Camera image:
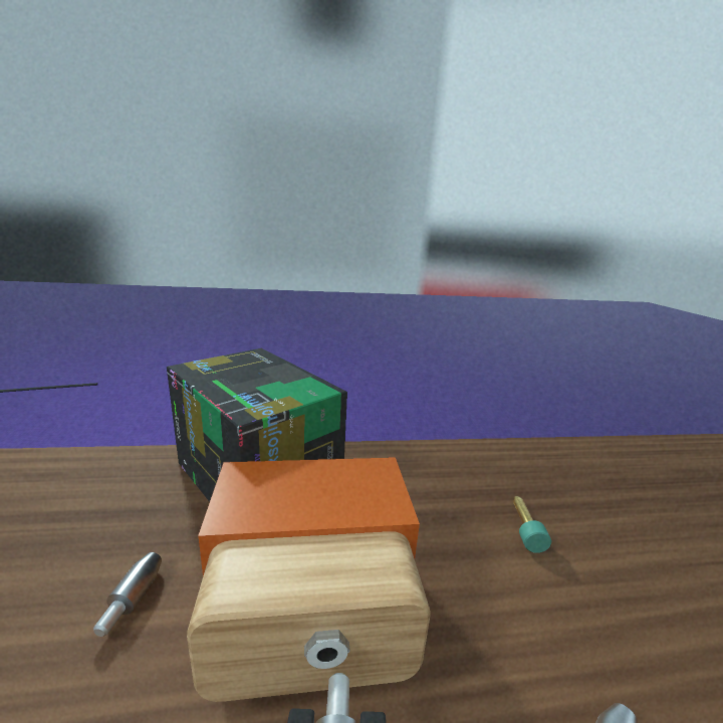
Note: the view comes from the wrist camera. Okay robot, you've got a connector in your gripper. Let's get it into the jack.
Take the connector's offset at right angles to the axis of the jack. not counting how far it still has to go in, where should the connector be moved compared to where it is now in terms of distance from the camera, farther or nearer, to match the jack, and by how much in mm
farther, 1.0 mm
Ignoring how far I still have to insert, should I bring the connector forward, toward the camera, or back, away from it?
I should bring it back.
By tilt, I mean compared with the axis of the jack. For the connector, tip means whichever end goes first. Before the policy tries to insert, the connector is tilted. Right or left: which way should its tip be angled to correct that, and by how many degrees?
Left, 7.6 degrees
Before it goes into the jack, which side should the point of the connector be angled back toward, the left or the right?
It should be angled back toward the left.
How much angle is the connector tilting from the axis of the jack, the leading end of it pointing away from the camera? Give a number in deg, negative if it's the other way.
1.1
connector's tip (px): (339, 677)
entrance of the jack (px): (327, 654)
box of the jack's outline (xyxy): [316, 647, 337, 661]
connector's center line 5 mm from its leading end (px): (338, 699)
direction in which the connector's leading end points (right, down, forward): [0.00, -0.33, 0.94]
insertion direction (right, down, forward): [-0.13, -0.35, 0.93]
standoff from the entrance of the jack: 6.8 mm
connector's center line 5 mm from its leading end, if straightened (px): (340, 699)
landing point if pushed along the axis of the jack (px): (337, 650)
